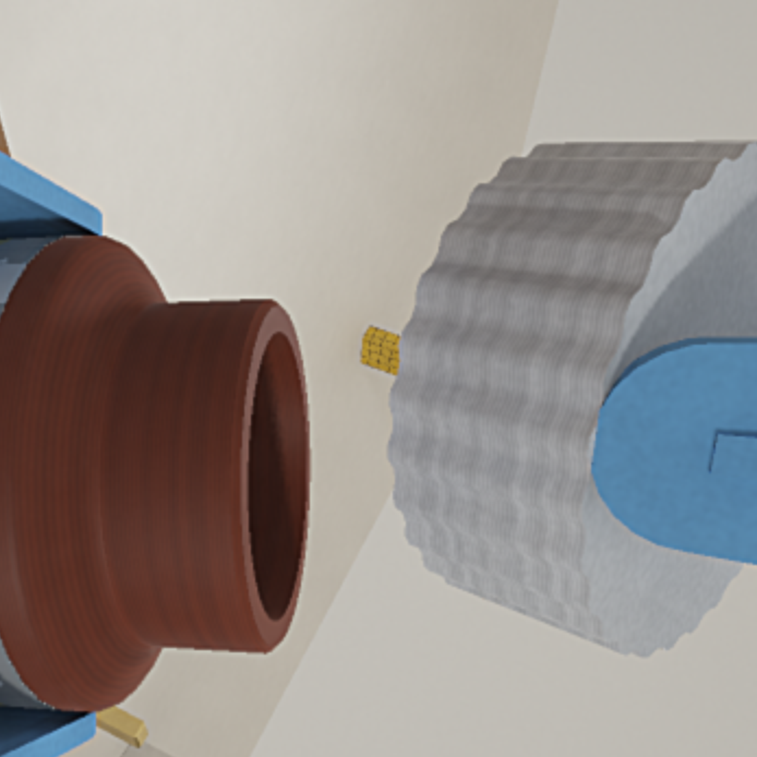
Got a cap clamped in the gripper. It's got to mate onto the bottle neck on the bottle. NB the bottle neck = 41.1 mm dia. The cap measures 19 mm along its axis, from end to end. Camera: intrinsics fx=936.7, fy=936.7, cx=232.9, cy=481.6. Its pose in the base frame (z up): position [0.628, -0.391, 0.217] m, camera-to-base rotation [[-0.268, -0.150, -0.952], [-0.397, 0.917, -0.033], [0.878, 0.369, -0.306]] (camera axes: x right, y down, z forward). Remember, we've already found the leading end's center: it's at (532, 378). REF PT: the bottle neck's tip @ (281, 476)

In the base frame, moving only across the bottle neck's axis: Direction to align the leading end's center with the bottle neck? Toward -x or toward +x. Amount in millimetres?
-x, 6.4 mm
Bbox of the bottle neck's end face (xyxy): [240, 306, 310, 646]
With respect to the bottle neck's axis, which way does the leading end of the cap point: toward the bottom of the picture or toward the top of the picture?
Up
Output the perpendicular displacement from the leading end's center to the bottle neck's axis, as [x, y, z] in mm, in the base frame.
[-6.4, 9.1, 3.4]
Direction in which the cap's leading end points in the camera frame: [-0.66, -0.25, 0.71]
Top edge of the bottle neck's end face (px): (282, 307)
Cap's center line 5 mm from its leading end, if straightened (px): (583, 377)
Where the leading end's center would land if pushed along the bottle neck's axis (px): (274, 381)
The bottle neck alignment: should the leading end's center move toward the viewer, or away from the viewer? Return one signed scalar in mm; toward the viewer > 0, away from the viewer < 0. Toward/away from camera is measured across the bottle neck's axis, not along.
-4.3
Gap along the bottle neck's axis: 27.6 mm
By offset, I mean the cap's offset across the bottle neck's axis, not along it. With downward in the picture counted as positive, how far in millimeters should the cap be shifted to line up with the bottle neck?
+10.9 mm
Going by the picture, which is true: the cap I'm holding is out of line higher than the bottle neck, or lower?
higher
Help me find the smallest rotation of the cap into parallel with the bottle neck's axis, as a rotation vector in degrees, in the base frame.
[19, -27, -10]
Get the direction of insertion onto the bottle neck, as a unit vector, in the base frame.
[0.02, 0.36, -0.93]
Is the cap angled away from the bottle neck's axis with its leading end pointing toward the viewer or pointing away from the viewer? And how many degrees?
Away, 33.1 degrees
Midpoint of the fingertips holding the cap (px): (585, 375)
